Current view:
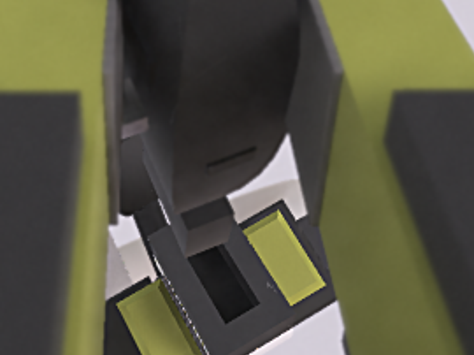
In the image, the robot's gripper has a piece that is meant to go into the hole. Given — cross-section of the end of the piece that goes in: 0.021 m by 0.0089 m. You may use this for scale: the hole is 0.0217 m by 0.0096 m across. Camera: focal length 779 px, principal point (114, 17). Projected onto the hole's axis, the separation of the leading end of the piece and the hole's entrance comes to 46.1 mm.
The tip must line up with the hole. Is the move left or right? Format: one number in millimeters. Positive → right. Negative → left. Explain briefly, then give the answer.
Tip at (183, 201), hole at (218, 273)
Gap along the axis ≈ 46.1 mm
Pushed straight in, it lands at (197, 271)
Its miss has a component of 20.4 px left
Scale that way ≈ 4.12 px/mm
Offset = 20.4 / 4.12 = 5.0 mm
Answer: +5.0
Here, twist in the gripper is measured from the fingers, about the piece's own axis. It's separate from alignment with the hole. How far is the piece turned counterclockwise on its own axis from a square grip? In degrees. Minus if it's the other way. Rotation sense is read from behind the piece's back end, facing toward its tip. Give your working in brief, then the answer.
Across its tip, its midline runs from (164, 209) to (203, 194)
Square in the fingers, that would run from (162, 201) to (205, 201)
So it's rolled about 22° counterclockwise
Answer: +22
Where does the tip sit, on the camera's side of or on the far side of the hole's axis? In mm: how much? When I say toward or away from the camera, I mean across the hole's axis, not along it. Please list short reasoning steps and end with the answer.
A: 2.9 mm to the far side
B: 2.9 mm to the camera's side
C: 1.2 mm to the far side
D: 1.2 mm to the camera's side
Tip at (183, 201), hole at (218, 273)
Gap along the axis ≈ 46.1 mm
Pushed straight in, it lands at (197, 271)
Its miss has a component of 5.2 px away from the camera
Scale that way ≈ 4.17 px/mm
Offset = 5.2 / 4.17 = 1.2 mm
Answer: C
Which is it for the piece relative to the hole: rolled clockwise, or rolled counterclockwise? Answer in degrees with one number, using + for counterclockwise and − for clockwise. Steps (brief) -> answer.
Across its tip, its midline runs from (164, 209) to (203, 194)
Matched to the hole, that would run from (165, 211) to (202, 192)
So it's rolled about 7° clockwise
Answer: -7
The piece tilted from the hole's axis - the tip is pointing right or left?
left
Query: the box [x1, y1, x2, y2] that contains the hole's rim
[178, 225, 260, 324]
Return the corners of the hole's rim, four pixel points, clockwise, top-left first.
(178, 244), (212, 225), (260, 303), (225, 324)
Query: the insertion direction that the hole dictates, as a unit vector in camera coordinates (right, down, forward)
[0.14, 0.56, 0.82]
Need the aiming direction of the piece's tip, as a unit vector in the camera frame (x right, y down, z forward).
[0.04, 0.57, 0.82]
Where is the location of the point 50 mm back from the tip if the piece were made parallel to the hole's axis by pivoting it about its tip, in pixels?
(158, 73)
